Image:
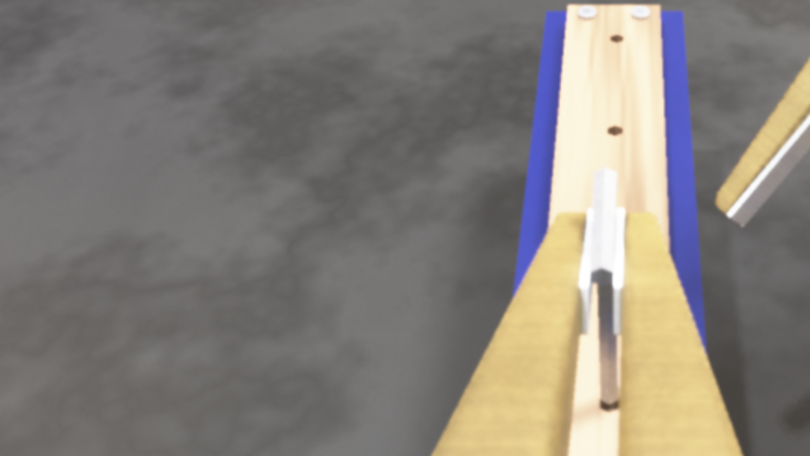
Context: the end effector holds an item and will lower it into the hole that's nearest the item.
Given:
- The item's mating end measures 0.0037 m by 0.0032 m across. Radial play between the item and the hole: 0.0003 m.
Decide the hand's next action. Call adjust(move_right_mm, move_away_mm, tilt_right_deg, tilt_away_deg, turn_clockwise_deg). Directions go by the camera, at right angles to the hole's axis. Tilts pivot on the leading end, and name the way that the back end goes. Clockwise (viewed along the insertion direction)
adjust(0.0, 0.0, 0, 0, 0)

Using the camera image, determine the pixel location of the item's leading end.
(609, 396)

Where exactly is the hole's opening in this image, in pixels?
(609, 403)

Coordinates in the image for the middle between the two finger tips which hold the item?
(606, 230)

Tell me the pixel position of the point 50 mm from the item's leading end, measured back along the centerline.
(604, 191)

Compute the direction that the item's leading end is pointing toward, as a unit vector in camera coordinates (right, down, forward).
[0.00, 0.71, 0.70]

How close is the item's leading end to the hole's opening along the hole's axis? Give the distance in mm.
2 mm

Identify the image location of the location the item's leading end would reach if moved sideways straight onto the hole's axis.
(609, 396)

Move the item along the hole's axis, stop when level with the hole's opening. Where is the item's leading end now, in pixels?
(609, 403)

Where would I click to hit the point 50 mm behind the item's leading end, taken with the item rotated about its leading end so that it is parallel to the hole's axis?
(603, 191)
